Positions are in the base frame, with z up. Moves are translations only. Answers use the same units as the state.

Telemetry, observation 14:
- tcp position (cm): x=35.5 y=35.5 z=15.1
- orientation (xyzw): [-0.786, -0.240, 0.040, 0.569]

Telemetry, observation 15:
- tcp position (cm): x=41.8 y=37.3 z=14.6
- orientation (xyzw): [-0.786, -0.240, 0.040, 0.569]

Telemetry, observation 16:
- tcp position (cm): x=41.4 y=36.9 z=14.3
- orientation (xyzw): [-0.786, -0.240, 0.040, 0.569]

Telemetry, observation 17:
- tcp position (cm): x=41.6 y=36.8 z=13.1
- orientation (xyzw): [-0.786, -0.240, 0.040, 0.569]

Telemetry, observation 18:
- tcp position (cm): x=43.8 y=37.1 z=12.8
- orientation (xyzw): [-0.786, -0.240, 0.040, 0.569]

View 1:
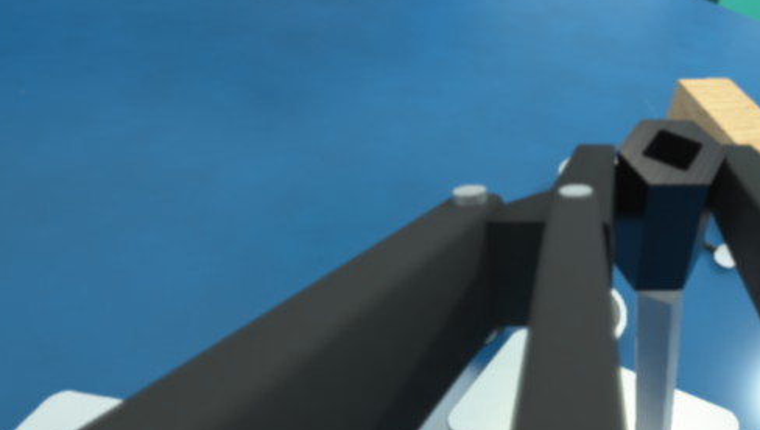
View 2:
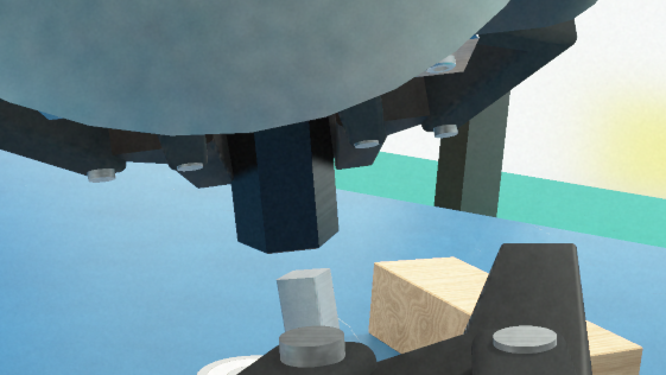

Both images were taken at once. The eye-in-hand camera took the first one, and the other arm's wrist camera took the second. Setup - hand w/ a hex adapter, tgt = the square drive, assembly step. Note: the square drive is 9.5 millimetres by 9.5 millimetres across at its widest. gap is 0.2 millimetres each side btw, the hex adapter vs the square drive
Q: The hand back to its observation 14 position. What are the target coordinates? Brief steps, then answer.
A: Now at x=43.8 y=37.1 z=12.8
Move by x=-8.3 y=-1.6 z=2.3
x: 43.8 - 8.3 = 35.5
y: 37.1 - 1.6 = 35.5
z: 12.8 + 2.3 = 15.1
So: x=35.5 y=35.5 z=15.1
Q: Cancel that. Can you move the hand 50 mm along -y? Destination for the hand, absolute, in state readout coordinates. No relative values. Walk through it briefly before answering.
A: Now at x=43.8 y=37.1 z=12.8
Move by x=0.0 y=-5.0 z=0.0
x: 43.8 + 0.0 = 43.8
y: 37.1 - 5.0 = 32.1
z: 12.8 + 0.0 = 12.8
So: x=43.8 y=32.1 z=12.8
